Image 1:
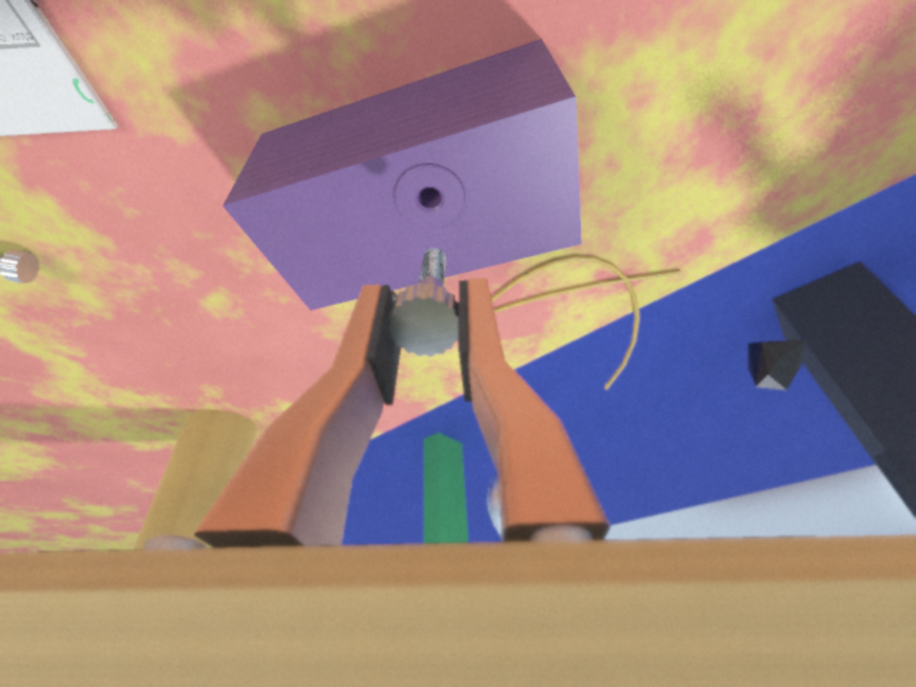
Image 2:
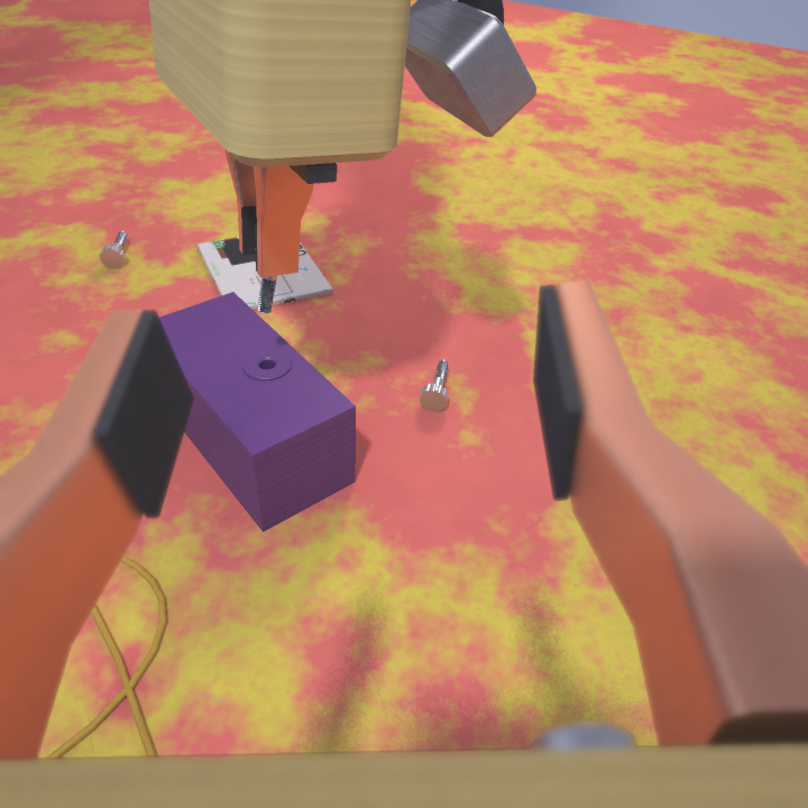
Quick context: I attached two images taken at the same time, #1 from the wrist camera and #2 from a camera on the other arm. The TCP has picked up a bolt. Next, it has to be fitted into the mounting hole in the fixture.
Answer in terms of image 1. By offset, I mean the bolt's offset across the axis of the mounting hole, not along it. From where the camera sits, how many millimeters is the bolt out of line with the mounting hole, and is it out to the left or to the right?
1 mm, to the right

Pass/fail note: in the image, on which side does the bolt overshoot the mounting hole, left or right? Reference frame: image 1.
Right

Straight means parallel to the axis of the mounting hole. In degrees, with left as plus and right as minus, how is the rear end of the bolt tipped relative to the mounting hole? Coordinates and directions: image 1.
+5°

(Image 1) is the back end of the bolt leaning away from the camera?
no

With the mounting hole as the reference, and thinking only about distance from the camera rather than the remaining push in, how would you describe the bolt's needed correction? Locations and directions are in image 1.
Further from the camera

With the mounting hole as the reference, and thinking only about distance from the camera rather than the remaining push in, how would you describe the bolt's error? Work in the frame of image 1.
Closer to the camera than the target
